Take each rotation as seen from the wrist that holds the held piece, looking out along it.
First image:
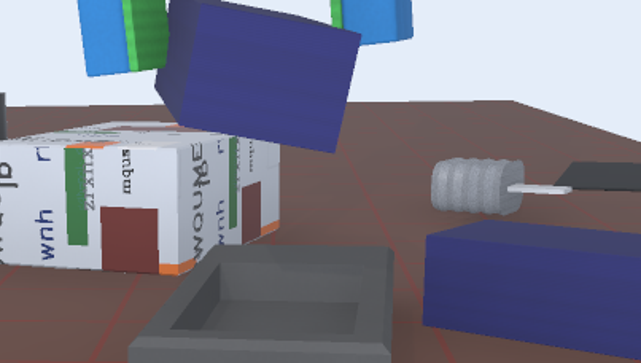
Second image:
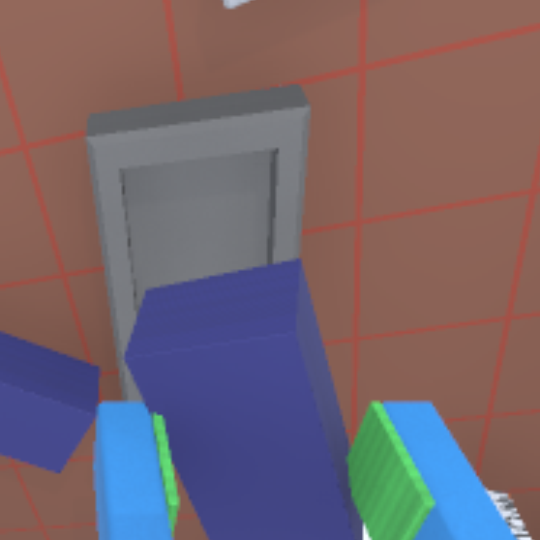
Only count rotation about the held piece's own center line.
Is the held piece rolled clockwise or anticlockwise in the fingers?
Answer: anticlockwise
